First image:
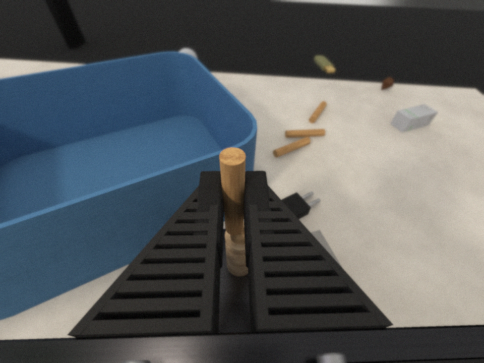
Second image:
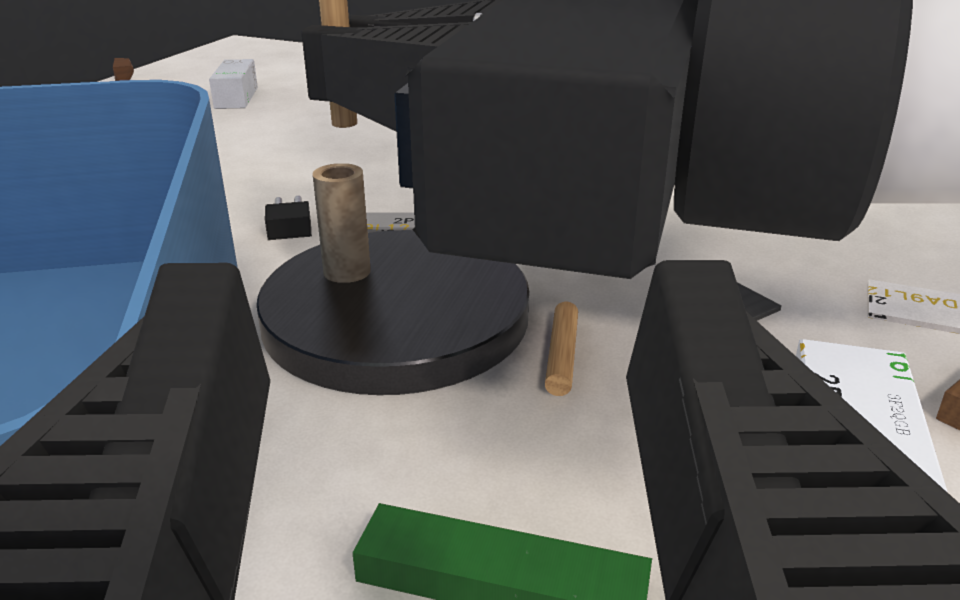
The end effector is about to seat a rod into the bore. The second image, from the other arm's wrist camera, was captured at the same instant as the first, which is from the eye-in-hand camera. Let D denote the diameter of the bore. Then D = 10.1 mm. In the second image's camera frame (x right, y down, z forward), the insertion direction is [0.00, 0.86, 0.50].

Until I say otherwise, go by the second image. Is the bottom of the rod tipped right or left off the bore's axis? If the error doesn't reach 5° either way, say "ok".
ok

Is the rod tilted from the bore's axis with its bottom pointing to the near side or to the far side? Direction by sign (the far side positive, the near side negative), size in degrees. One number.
1

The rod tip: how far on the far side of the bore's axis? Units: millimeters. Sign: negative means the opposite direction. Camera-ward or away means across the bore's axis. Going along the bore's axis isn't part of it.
-5

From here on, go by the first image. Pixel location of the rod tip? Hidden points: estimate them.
(234, 227)

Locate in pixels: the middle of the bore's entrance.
(240, 235)

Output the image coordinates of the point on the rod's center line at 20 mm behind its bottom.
(233, 198)

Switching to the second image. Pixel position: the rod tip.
(344, 123)

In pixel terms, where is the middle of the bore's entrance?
(337, 172)

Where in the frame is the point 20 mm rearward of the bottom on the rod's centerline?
(338, 56)

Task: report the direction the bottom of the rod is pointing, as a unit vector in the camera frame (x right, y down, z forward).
[0.01, 0.86, 0.51]

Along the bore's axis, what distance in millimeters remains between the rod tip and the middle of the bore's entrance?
17 mm

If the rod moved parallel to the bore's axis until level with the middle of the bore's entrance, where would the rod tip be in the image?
(349, 177)

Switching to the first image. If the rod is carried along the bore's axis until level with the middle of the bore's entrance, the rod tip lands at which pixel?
(234, 245)
